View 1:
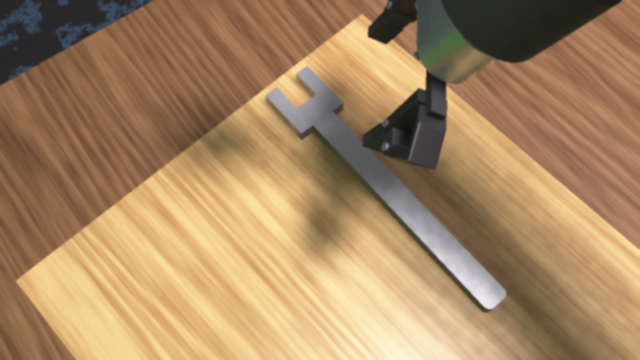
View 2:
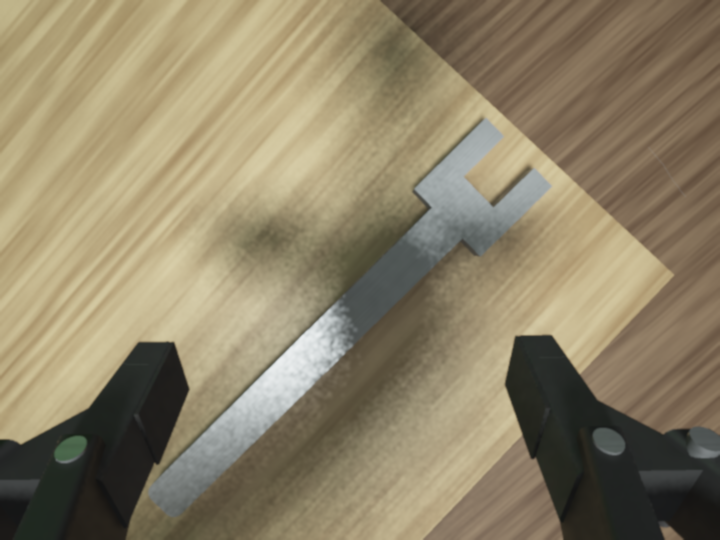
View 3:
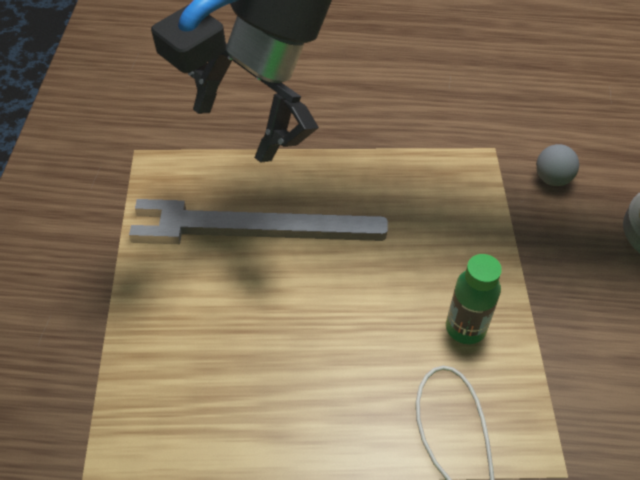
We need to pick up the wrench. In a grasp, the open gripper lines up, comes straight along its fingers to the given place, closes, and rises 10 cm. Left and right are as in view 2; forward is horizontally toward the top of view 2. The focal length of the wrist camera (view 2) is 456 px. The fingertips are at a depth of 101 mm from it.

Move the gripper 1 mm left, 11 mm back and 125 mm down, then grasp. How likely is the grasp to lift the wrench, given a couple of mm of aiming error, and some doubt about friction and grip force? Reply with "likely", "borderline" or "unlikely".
unlikely
